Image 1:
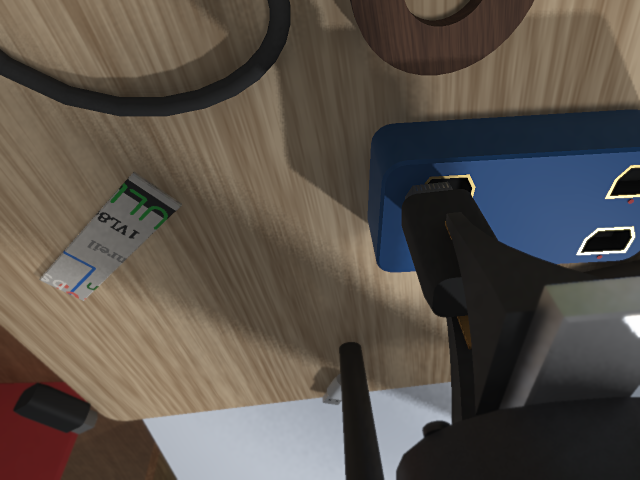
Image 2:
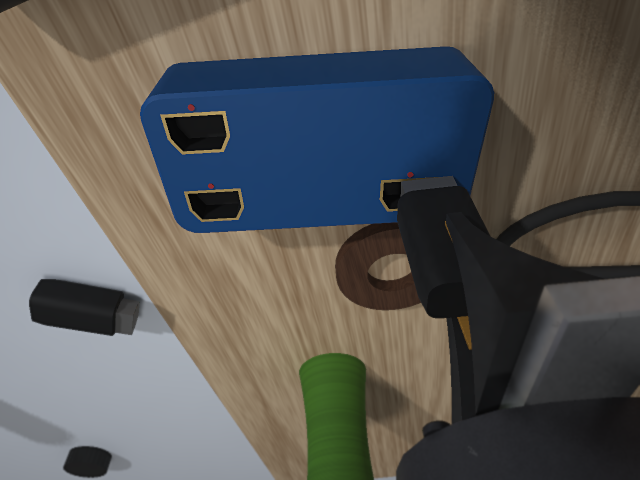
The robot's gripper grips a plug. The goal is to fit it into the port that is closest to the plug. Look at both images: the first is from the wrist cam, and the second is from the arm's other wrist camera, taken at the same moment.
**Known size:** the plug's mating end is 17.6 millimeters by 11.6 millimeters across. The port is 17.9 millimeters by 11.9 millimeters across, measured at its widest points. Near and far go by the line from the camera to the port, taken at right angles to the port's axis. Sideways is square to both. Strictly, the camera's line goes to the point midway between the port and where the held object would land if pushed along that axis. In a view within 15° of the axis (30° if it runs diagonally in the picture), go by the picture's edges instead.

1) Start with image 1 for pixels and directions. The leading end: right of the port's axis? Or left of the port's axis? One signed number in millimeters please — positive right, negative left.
-6
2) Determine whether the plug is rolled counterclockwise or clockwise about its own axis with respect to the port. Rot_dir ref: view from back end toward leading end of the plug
Counterclockwise
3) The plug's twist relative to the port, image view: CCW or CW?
CCW
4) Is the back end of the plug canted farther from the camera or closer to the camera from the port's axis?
Closer
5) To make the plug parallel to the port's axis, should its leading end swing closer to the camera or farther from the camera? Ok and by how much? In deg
Closer, 2°
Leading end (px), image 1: [429, 196]
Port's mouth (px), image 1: [446, 192]
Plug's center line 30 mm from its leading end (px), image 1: [453, 251]
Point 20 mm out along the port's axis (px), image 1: [463, 227]
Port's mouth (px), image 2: [407, 195]
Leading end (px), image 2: [425, 191]
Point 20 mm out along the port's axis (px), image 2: [420, 230]
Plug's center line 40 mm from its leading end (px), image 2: [458, 276]
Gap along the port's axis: 0 mm
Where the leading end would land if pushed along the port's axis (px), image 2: [425, 190]
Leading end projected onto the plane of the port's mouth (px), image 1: [428, 196]
